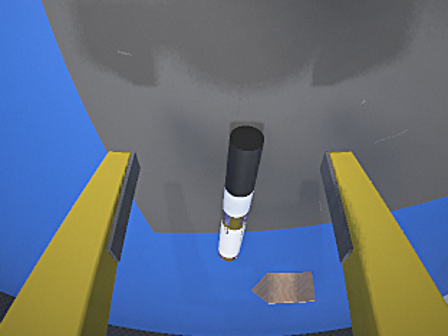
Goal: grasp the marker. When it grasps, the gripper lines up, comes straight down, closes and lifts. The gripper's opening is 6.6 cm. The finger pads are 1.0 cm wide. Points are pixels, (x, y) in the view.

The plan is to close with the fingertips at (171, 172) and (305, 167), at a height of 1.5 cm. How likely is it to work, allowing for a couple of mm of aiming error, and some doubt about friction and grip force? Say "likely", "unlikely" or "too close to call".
unlikely
